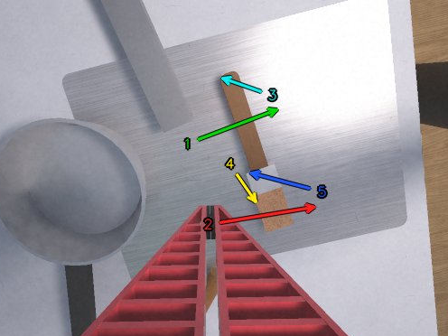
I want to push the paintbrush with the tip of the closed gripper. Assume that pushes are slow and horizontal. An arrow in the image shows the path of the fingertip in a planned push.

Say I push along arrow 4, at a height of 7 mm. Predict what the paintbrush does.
It slides along with almost no turn.
